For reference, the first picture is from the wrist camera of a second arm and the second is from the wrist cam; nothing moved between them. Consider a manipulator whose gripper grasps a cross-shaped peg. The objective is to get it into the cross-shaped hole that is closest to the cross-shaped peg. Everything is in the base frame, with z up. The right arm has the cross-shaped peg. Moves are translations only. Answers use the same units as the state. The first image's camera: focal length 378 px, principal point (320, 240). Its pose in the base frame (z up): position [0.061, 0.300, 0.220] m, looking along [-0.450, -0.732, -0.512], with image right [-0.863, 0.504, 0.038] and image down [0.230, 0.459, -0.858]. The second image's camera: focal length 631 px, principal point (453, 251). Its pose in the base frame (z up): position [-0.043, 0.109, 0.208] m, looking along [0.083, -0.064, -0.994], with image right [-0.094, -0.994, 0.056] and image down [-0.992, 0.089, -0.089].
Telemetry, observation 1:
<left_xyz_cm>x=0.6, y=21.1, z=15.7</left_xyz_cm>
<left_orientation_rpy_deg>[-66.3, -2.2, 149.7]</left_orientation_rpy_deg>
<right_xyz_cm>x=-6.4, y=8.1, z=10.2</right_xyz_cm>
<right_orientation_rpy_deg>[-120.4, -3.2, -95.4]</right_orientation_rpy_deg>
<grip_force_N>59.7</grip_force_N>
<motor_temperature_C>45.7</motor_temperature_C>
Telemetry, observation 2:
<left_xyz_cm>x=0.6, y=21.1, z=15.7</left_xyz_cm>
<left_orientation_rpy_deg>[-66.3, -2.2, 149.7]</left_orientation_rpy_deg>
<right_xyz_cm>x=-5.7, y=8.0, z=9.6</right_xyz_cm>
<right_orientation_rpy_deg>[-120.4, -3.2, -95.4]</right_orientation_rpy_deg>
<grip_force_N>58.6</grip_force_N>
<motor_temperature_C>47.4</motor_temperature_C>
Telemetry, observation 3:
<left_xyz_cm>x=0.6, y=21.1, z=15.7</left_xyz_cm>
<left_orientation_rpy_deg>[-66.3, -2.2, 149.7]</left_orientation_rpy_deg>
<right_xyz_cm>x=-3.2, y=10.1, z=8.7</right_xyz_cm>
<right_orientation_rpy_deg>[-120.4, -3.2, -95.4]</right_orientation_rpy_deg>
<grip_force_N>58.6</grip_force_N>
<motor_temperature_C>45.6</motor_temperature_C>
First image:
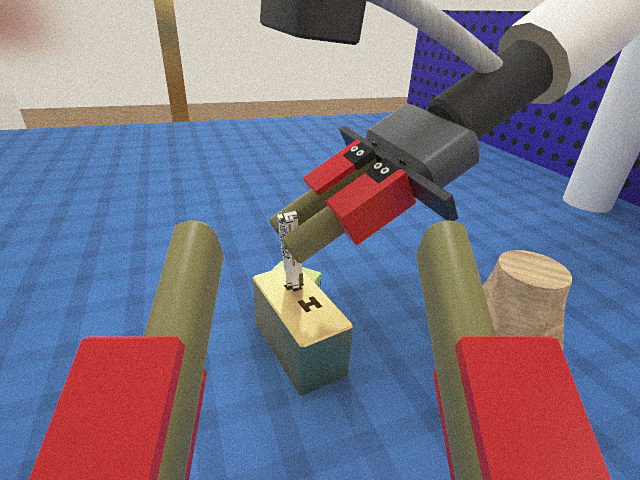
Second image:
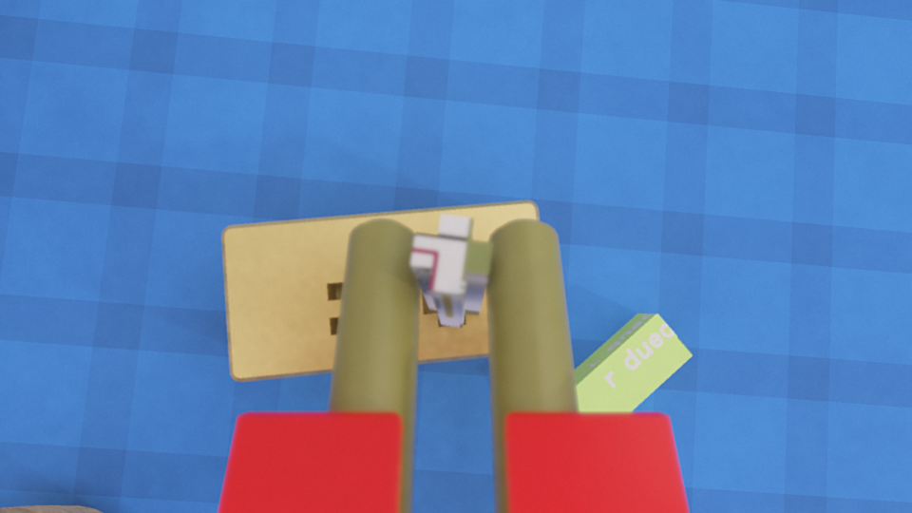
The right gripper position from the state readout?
x=-3.2, y=10.1, z=8.7
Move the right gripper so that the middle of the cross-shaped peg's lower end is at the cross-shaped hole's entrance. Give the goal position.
x=-3.1, y=10.2, z=8.6
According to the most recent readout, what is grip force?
58.6 N
